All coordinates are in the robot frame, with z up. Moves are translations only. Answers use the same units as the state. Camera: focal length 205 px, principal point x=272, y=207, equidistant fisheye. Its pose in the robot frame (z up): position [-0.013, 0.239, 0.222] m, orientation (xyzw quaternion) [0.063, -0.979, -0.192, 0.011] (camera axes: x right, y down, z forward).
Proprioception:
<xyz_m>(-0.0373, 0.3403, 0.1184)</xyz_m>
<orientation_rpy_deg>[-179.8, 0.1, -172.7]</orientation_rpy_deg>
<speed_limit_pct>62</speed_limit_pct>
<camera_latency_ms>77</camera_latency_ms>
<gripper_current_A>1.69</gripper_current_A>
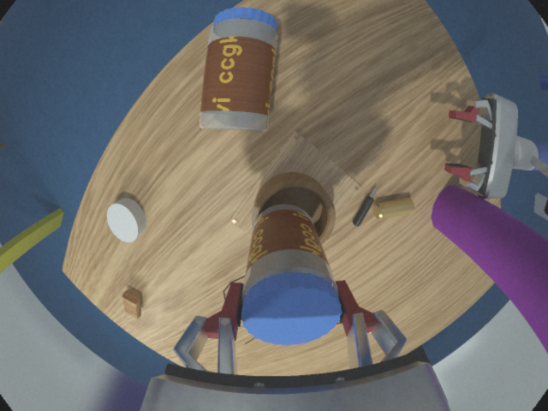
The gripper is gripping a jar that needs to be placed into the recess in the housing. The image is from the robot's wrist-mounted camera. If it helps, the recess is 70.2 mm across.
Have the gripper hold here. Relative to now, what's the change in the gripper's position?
(0.0000, 0.0000, 0.0000)
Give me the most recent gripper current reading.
1.69 A
